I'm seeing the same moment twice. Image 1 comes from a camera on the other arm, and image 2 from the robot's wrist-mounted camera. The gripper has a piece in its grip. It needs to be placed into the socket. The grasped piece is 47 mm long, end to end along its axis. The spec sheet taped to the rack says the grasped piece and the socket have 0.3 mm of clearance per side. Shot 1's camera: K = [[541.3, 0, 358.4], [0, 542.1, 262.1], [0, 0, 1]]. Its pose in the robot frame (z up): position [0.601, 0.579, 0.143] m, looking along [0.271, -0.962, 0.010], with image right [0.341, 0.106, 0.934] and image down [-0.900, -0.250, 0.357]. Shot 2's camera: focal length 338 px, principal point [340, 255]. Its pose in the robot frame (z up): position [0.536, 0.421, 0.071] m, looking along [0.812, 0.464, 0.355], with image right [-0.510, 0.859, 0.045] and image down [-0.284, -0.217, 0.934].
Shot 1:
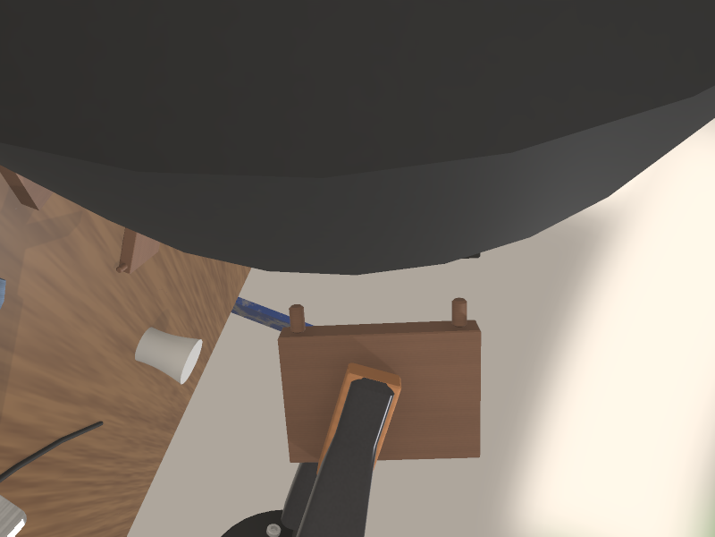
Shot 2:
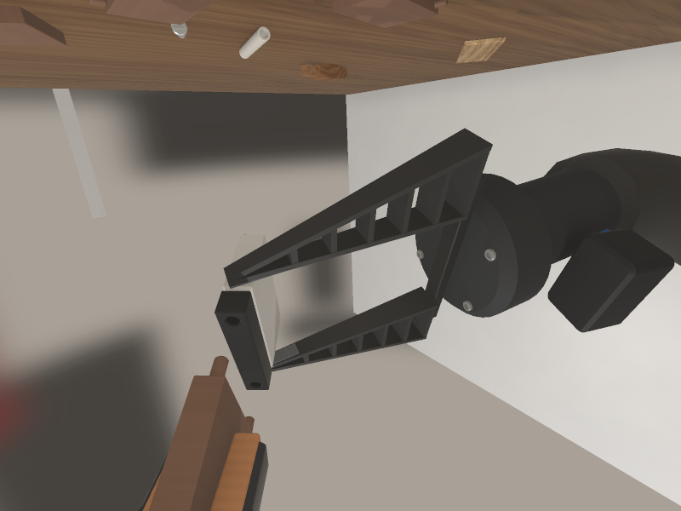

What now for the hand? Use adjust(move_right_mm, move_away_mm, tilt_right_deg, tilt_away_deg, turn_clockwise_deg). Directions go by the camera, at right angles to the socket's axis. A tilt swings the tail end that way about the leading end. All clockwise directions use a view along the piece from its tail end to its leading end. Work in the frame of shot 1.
adjust(0.0, 0.0, 0, 0, 0)
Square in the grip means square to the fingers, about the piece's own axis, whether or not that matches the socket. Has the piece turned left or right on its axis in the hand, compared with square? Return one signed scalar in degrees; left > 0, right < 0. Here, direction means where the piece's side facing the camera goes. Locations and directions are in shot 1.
0
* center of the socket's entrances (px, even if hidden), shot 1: [375, 258]
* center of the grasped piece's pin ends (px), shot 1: [377, 302]
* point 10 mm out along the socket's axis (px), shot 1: [376, 293]
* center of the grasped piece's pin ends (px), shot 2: [237, 392]
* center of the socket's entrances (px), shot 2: [245, 357]
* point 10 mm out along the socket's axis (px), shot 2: [239, 384]
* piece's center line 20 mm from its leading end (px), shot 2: [222, 459]
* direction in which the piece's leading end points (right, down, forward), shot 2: [0.01, -0.70, 0.72]
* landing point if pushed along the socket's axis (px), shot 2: [245, 357]
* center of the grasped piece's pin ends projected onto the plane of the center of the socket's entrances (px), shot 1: [375, 258]
